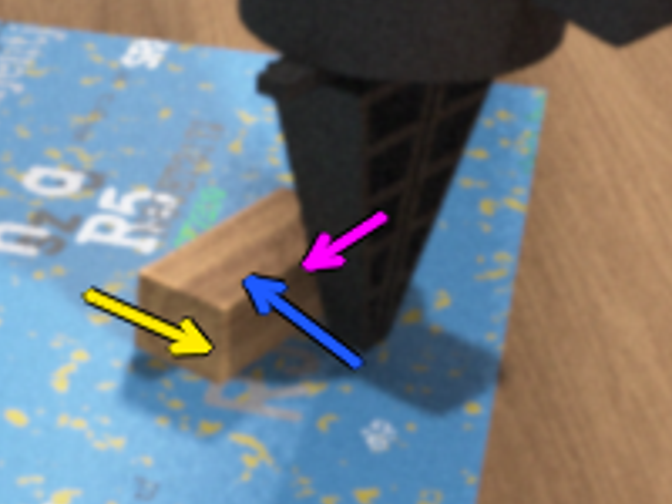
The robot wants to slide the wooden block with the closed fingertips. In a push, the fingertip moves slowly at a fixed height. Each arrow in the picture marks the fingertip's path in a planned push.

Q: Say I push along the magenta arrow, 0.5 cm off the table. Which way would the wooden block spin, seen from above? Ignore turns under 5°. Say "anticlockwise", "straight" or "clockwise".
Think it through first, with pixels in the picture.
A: The push goes from (381, 217) to (309, 264).
In the picture, it goes mostly left.
The center of mass is at (252, 281). Projected to the push's height, it's at (250, 301).
The push's line passes through the center of mass.
Pushing left, through the center of mass, slides it with almost no turn.
Answer: straight
